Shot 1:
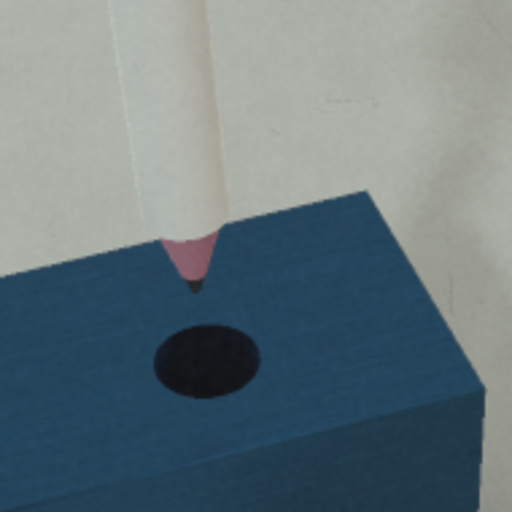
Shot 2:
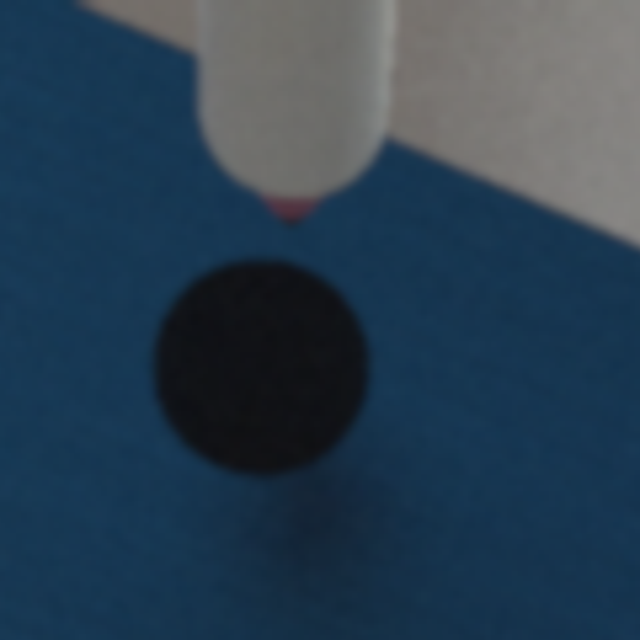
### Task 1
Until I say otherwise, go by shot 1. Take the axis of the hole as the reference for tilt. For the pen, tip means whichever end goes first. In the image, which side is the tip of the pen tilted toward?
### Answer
Right
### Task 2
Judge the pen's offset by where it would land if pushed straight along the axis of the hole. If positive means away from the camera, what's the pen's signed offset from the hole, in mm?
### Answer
-3.1 mm
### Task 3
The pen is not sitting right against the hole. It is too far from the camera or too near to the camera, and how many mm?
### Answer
Too near to the camera, by 3.1 mm.
